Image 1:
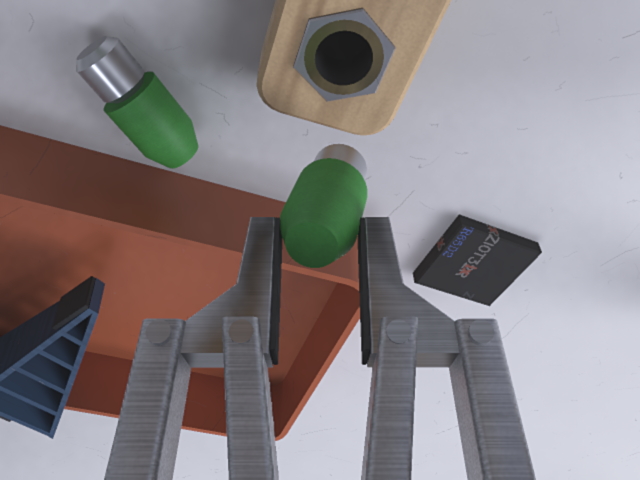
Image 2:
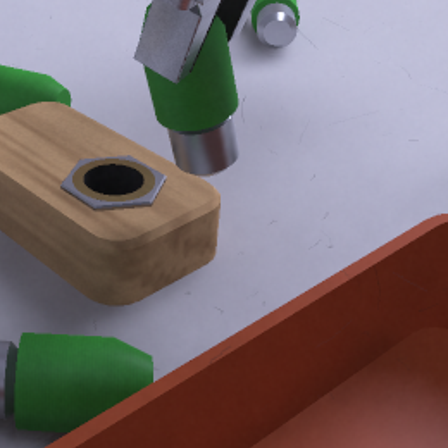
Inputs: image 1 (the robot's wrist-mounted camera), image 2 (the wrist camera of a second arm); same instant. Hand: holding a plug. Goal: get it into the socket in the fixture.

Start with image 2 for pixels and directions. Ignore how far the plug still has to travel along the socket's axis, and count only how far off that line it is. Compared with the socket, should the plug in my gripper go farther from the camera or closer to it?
It should go farther from the camera.

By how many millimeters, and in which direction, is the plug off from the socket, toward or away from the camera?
10.3 mm toward the camera

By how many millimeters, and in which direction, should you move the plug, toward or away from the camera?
10.3 mm away from the camera

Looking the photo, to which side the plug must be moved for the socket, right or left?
Left

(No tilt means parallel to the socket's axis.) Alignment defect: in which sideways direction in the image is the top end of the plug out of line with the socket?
Left

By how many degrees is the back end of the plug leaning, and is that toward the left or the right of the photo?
14°, toward the left.

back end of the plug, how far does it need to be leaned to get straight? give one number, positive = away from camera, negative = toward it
+6°

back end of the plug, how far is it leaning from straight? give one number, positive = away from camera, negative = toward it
-6°

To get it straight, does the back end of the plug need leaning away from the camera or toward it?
Away from the camera
